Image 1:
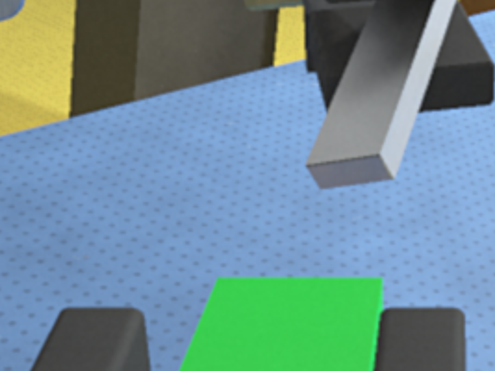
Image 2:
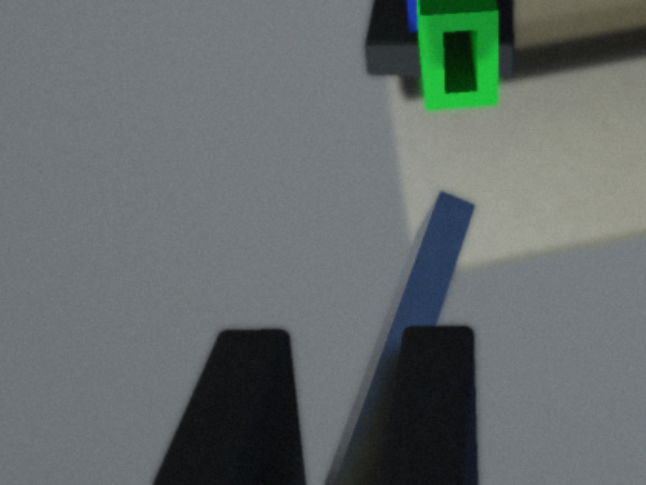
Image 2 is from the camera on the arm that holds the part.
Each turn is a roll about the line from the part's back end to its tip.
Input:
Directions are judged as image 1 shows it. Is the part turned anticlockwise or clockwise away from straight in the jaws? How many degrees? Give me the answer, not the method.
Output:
20° anticlockwise

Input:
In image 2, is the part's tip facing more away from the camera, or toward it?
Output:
Away

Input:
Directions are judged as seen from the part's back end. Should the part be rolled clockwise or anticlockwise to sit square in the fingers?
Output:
Anticlockwise

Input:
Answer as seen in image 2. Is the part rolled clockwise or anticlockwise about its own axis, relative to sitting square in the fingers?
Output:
Clockwise
